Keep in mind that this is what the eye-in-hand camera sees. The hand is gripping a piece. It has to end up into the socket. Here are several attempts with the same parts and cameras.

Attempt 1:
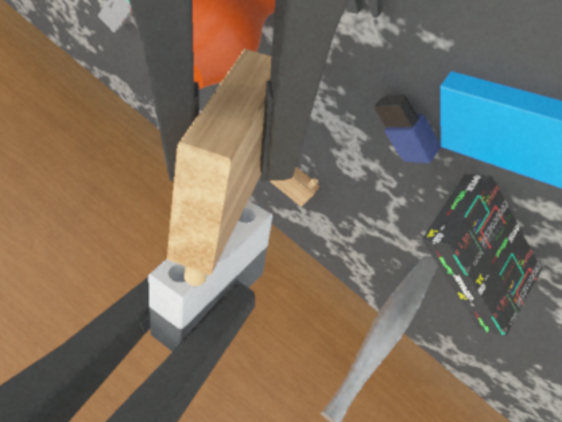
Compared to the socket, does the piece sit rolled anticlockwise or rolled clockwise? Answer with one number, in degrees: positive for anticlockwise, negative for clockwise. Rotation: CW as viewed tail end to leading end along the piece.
18.6

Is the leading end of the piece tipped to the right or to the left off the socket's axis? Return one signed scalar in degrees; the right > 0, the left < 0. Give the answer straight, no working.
-3.4

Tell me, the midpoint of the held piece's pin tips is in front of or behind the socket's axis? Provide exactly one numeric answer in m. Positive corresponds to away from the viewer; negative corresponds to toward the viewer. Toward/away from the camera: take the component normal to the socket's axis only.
0.000
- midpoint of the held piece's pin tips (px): [214, 241]

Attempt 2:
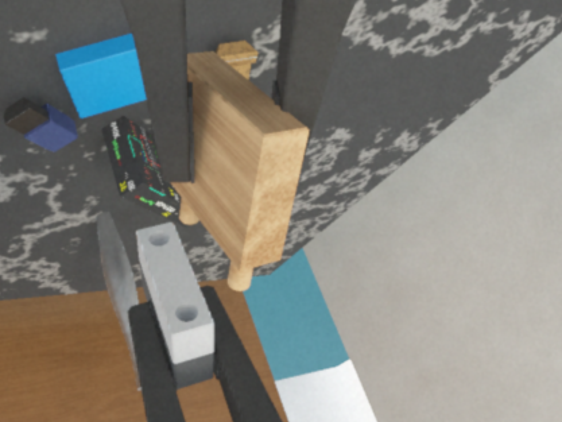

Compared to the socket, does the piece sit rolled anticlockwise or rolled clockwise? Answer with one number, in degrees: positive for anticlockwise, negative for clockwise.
8.7

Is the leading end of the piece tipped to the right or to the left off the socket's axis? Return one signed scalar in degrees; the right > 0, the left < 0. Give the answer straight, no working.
-6.9

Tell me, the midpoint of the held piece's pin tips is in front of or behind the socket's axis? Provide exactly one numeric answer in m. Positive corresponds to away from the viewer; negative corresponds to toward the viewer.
-0.003
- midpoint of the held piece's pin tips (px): [212, 250]

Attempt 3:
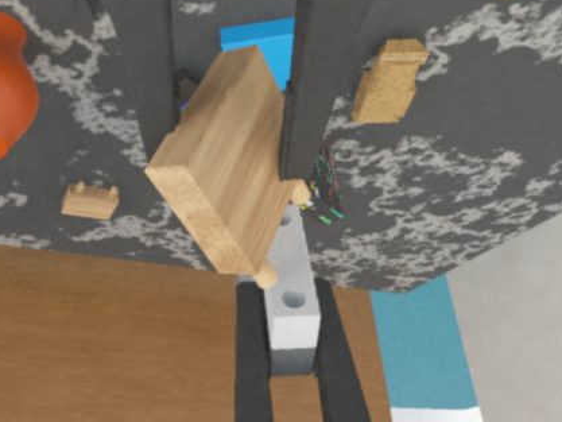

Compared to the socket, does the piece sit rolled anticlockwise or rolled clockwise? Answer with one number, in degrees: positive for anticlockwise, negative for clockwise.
-26.7

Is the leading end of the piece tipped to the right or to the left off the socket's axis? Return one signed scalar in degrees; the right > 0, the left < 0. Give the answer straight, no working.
25.5

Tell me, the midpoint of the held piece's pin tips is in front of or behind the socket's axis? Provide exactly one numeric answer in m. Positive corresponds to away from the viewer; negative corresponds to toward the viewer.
0.003
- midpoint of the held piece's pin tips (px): [286, 237]

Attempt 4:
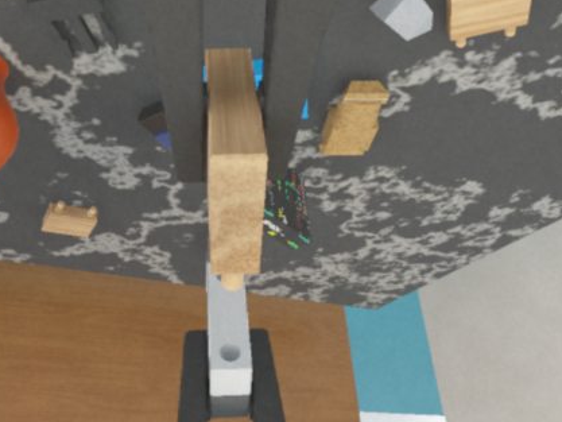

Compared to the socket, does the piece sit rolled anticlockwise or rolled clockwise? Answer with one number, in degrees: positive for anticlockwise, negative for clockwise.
0.0

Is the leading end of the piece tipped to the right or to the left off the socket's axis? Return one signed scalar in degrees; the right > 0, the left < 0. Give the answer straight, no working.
0.0

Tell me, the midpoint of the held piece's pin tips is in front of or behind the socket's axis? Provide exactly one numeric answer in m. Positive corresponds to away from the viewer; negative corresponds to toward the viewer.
0.000
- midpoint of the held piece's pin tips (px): [229, 242]

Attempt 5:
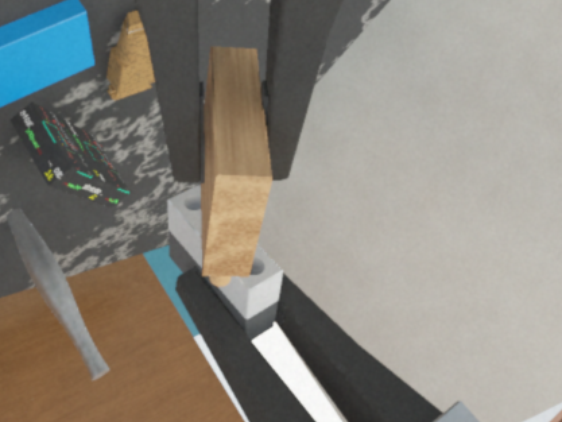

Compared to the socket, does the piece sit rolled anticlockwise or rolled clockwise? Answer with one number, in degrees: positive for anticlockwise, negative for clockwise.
-33.6

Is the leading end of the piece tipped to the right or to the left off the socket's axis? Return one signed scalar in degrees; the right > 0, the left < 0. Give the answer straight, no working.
-3.7

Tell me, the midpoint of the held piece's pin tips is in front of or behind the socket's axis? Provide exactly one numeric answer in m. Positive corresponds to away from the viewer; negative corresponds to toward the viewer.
-0.002
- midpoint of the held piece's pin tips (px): [218, 234]

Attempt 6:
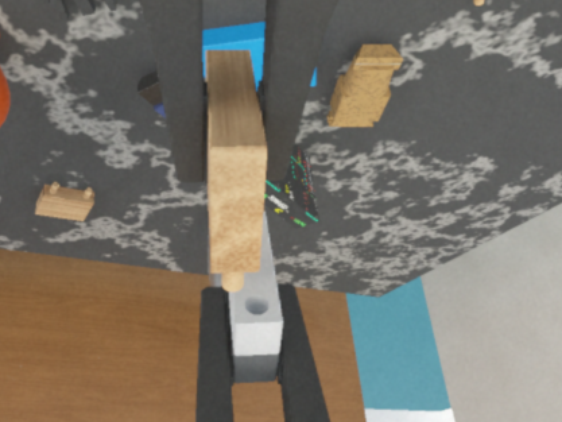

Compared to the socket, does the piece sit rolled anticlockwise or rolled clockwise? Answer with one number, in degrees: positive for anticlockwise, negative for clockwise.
-0.9

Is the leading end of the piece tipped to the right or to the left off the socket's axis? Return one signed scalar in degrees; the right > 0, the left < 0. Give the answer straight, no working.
0.3

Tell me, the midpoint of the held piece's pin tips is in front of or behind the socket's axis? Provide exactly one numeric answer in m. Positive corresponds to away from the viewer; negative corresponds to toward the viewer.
0.003
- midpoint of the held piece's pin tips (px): [229, 245]

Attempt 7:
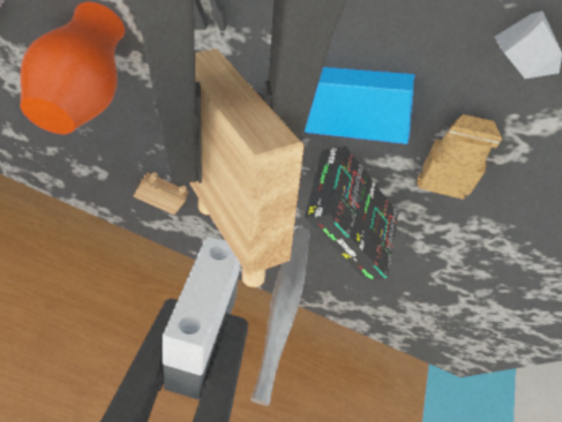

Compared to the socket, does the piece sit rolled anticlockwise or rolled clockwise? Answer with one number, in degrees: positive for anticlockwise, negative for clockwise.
41.1

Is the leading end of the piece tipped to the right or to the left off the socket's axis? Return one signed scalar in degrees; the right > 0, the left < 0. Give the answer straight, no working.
2.5

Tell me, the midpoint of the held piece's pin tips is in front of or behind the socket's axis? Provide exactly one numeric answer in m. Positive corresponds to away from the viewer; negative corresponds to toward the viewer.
0.000
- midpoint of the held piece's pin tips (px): [229, 242]

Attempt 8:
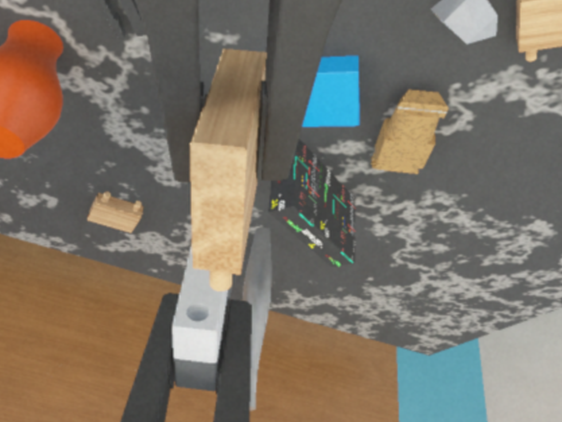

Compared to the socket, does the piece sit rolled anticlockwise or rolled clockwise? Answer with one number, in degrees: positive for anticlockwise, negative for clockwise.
-1.8

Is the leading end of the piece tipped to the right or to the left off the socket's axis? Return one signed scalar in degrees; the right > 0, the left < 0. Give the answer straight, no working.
0.0

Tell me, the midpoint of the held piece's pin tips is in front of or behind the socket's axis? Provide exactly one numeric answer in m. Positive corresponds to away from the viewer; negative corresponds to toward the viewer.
0.000
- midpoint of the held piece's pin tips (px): [228, 245]
